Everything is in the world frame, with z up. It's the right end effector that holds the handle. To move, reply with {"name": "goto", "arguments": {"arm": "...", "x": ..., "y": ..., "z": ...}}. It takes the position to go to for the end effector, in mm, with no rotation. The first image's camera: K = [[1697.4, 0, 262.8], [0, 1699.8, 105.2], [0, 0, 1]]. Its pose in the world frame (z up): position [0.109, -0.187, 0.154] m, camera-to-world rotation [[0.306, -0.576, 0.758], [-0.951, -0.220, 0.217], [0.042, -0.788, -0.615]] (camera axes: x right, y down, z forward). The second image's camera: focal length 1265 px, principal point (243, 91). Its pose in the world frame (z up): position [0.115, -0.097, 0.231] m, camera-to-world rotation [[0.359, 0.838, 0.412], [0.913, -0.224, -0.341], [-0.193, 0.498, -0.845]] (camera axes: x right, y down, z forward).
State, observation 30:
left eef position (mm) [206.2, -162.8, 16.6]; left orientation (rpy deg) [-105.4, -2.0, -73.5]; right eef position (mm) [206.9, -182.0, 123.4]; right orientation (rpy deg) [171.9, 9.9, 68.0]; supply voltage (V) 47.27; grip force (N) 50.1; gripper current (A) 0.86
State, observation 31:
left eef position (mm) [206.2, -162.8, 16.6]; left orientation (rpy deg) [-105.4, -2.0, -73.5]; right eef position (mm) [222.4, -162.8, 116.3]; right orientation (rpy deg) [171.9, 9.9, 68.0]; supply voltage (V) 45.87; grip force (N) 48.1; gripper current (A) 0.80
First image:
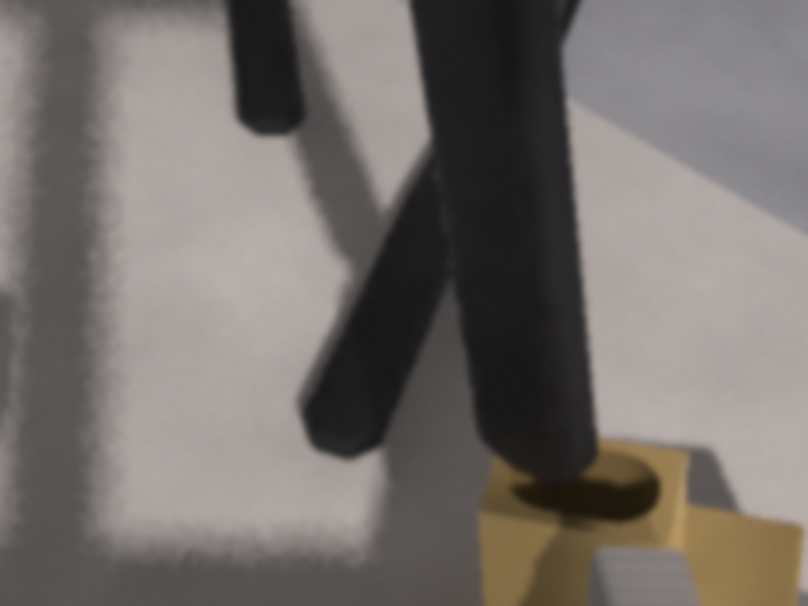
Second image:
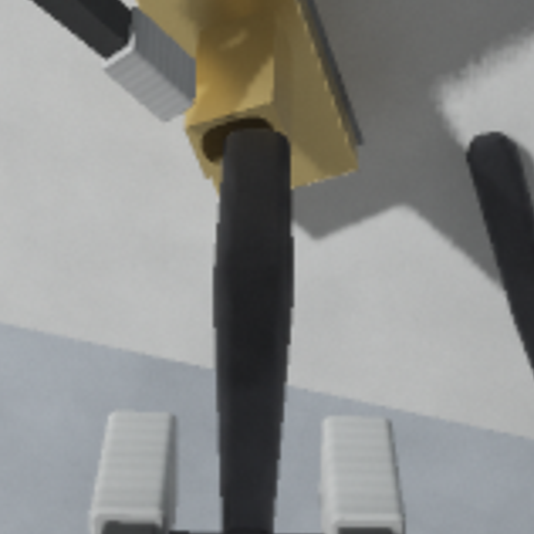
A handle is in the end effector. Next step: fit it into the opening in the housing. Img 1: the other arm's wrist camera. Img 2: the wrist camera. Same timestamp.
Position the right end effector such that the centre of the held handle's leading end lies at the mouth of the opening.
{"name": "goto", "arguments": {"arm": "right", "x": 223.0, "y": -167.5, "z": 114.6}}
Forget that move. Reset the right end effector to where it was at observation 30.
{"name": "goto", "arguments": {"arm": "right", "x": 206.9, "y": -182.0, "z": 123.4}}
